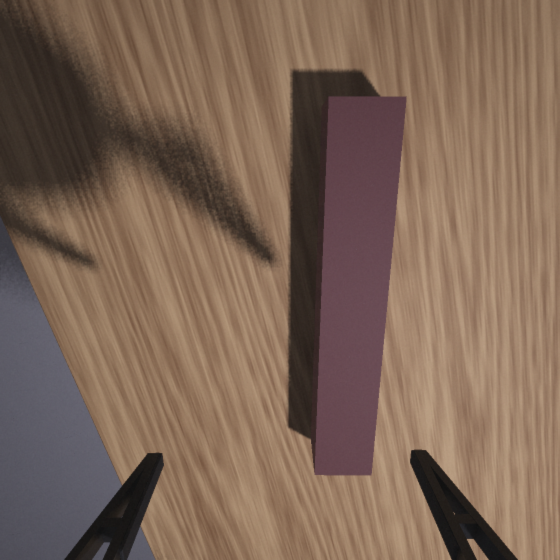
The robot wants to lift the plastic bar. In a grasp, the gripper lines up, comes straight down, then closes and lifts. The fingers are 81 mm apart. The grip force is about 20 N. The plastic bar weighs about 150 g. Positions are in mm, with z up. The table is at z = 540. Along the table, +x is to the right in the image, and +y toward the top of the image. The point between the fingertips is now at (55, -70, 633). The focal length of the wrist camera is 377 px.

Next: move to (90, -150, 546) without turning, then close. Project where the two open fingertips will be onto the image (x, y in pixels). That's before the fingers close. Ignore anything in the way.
(275, 458) and (408, 457)

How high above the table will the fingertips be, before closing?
6 mm

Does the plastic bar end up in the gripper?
No.
